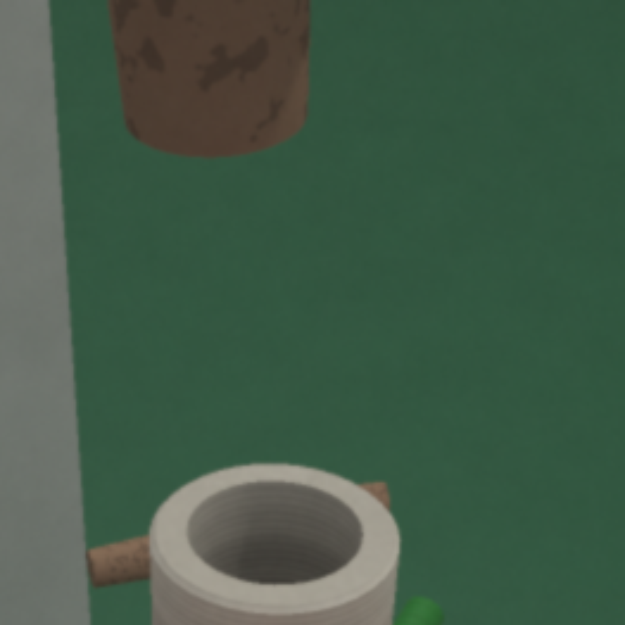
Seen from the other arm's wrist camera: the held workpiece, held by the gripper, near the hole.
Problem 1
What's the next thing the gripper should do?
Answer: Swing the held workpiece's back end 3.3° to the right and 2.3° further from the camera, pivoting on its leading end. Move the held workpiece 0.0040 m to the right and 0.0027 m nearer to the camera. Then push it straight in.
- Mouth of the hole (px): [275, 531]
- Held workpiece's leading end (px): [216, 113]
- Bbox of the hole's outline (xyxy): [186, 481, 362, 585]
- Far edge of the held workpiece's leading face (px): [217, 73]
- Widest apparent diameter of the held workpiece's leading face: 183 px
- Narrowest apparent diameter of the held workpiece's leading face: 83 px
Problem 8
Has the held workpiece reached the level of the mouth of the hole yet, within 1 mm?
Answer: No
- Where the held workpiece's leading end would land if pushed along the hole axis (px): [215, 506]
